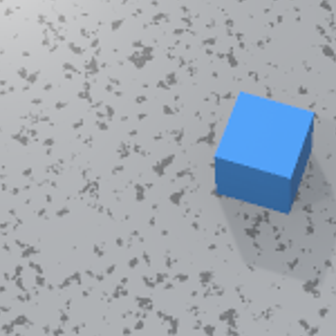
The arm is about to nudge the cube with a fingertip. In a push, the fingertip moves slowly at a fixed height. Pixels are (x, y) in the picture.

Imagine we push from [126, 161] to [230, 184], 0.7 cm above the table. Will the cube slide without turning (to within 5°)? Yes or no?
No
